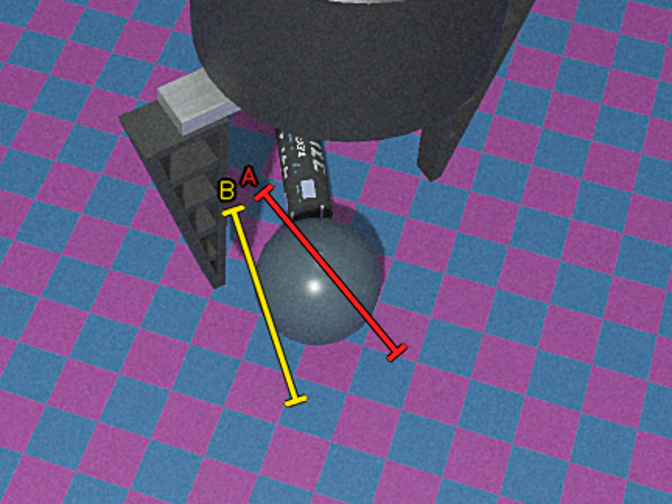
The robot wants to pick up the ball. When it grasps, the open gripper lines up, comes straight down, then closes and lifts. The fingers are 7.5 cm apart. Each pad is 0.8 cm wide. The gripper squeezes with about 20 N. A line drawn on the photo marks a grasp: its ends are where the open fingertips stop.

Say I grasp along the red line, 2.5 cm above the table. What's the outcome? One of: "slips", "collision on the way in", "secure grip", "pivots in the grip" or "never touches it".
secure grip
